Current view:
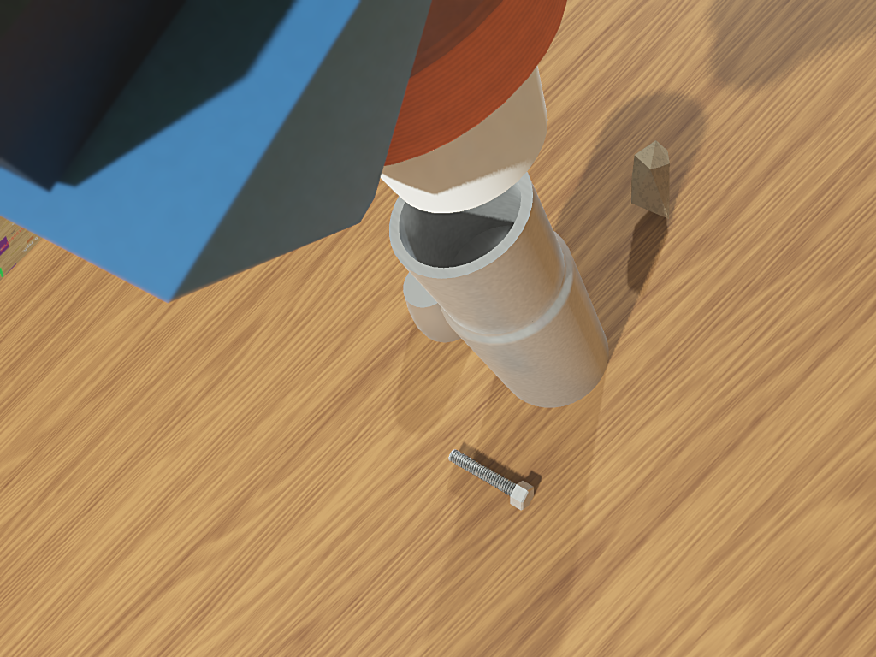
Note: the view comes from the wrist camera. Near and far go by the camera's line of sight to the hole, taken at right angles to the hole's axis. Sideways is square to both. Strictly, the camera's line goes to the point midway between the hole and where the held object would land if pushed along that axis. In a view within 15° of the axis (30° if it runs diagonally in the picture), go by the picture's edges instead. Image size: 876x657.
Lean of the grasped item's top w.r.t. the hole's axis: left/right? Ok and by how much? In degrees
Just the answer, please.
0 deg
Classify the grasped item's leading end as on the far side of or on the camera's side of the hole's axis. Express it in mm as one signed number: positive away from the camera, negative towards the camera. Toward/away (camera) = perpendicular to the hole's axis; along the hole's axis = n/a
-22
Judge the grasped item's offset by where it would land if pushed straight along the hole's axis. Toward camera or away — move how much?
22 mm away from the camera.
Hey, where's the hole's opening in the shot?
(457, 210)
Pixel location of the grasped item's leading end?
(464, 141)
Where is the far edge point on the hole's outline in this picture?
(434, 169)
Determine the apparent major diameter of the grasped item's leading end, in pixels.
172 px
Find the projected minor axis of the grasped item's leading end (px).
119 px
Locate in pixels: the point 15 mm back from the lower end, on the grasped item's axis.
(427, 73)
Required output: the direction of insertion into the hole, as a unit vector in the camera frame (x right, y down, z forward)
[0.40, 0.40, 0.83]
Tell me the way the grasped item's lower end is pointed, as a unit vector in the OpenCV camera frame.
[0.40, 0.40, 0.83]
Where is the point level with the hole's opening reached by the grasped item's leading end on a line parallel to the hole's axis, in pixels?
(526, 255)
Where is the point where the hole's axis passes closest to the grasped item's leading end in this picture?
(383, 96)
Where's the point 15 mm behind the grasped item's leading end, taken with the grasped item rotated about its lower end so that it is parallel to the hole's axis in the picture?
(427, 73)
